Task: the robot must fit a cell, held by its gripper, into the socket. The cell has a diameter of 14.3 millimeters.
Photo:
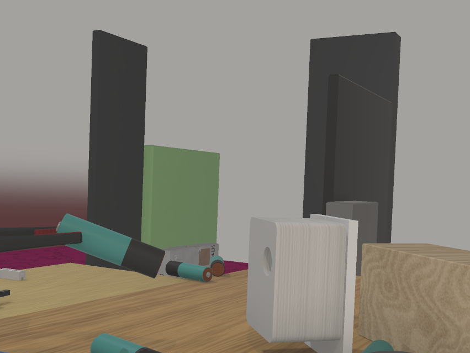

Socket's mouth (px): [267, 261]
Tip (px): [160, 264]
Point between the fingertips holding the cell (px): [81, 233]
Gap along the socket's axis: 54.2 mm
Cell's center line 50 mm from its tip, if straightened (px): [51, 264]
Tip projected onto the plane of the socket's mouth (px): [267, 264]
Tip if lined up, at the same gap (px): [160, 261]

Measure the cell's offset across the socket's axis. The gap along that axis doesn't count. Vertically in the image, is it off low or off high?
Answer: Low

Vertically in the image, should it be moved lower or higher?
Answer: Higher

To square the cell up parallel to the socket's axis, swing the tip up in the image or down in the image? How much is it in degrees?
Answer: Up, 21°

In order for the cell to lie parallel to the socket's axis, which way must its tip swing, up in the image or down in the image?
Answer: Up

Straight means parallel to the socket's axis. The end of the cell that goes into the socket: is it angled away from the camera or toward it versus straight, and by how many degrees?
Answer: Toward the camera, 5°

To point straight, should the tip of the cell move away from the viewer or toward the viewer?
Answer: away
